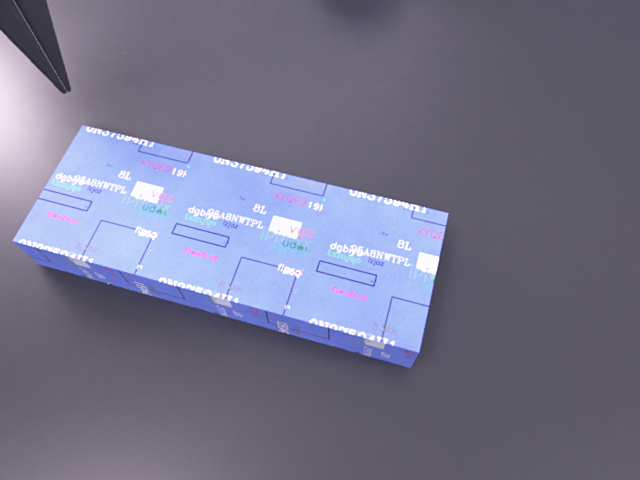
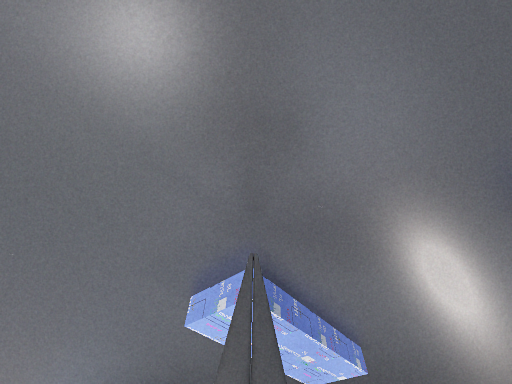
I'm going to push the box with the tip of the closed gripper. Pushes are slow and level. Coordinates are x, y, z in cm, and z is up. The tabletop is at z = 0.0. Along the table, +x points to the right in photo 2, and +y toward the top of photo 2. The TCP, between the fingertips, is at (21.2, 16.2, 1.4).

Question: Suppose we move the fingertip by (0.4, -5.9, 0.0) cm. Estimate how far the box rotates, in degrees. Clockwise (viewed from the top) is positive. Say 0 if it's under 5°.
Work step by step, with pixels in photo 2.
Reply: The push goes from (253, 255) to (260, 314).
In photo 2, it goes mostly down.
The center of mass is at (286, 338). Projected to the push's height, it's at (287, 344).
The push's line passes left of the center of mass.
Pushing down, left of the center of mass, turns it counterclockwise.
Answer: -11

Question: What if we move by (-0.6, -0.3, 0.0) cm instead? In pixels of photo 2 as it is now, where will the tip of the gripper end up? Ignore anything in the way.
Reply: (242, 258)

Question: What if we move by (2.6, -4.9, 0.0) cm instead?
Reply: (296, 305)
